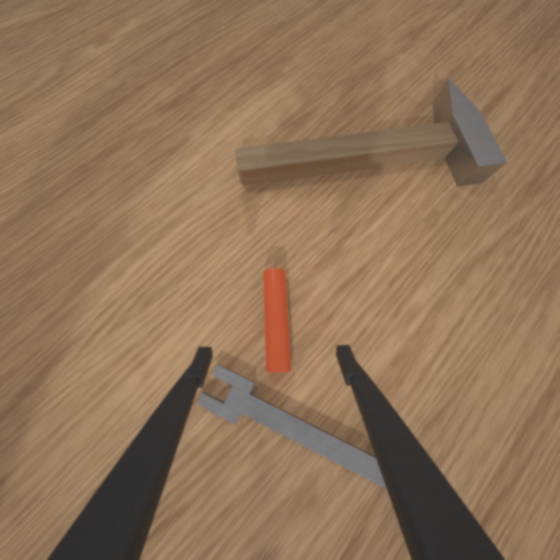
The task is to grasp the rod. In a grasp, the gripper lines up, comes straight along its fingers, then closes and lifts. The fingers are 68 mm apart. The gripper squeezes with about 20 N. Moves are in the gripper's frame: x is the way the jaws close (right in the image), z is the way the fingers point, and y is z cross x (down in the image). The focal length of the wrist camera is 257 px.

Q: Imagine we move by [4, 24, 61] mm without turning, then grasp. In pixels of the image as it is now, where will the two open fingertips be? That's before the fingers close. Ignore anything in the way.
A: [236, 326] and [320, 325]

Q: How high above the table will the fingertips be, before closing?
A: 19 mm

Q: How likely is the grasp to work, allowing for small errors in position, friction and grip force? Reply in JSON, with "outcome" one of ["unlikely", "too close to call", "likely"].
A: {"outcome": "too close to call"}

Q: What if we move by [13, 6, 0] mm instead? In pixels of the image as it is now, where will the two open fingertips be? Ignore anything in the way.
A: [236, 360] and [357, 358]

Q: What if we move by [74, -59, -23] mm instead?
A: [377, 261] and [549, 260]

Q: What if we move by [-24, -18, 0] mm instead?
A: [162, 324] and [293, 322]

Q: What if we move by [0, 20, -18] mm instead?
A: [208, 405] and [340, 403]

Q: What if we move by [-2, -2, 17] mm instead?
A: [215, 331] and [326, 330]

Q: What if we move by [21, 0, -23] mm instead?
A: [246, 382] and [390, 380]

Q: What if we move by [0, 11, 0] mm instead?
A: [214, 367] and [334, 366]

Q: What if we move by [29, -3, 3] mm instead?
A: [264, 343] and [385, 342]
